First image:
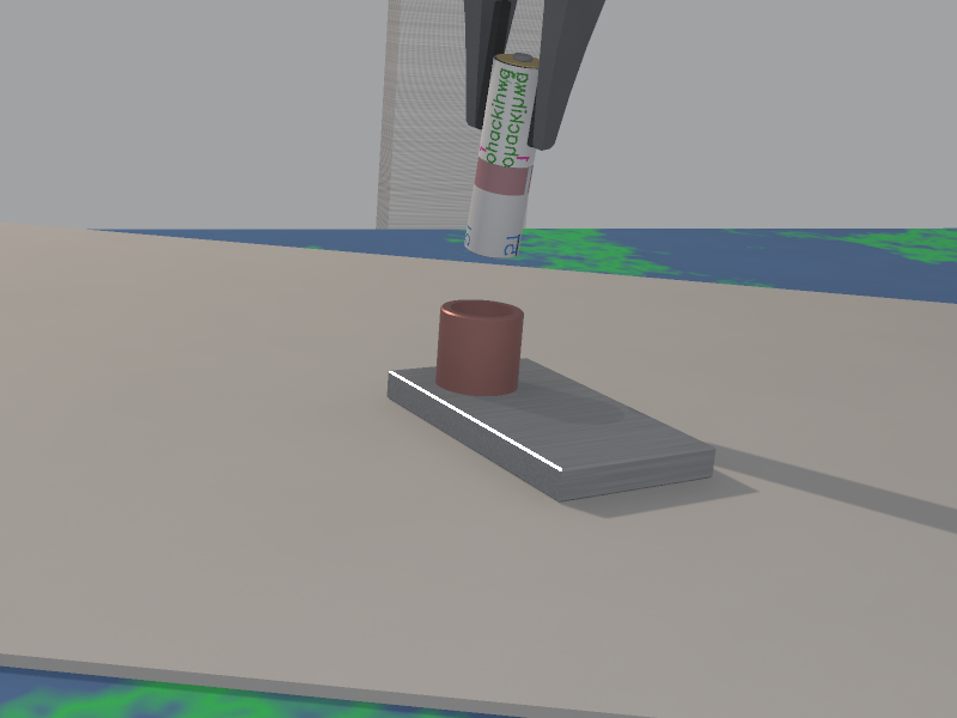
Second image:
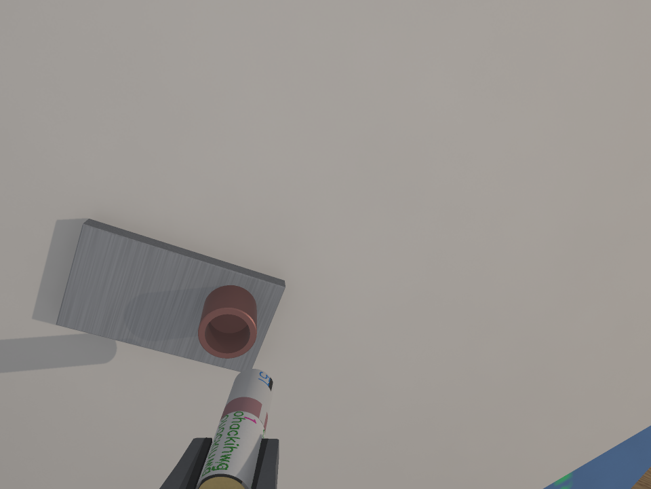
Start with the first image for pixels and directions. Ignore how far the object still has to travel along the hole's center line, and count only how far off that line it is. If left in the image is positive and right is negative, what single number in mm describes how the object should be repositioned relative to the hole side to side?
+1.1 mm

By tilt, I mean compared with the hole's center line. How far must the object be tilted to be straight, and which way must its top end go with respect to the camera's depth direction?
8 degrees, top end away from the camera

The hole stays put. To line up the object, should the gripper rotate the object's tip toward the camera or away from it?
Rotate the tip 8° toward the camera.

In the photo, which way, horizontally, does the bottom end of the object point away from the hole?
Left

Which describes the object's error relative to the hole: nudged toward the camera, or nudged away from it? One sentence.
It's nudged away from the camera.
